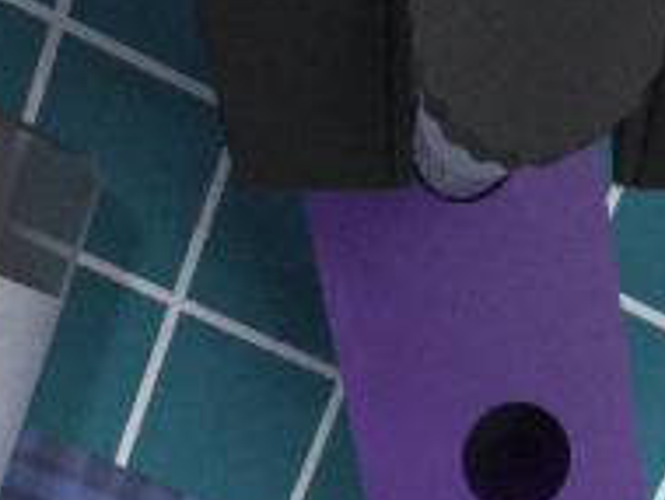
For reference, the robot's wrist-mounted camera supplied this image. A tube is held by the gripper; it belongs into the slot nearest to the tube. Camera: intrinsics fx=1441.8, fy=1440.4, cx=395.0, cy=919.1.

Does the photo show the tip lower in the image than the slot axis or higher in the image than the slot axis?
Lower
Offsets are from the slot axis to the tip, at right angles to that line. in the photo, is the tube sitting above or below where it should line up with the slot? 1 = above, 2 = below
2
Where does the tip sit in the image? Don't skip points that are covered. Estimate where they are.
(460, 144)
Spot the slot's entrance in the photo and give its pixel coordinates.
(463, 137)
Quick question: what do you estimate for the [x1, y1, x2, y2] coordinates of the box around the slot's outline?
[404, 68, 522, 203]
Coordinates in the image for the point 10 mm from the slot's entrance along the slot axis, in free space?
(466, 130)
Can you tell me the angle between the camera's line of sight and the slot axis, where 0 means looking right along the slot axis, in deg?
4.0°
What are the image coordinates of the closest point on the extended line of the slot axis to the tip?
(467, 128)
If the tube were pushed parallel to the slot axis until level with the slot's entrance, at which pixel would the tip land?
(456, 152)
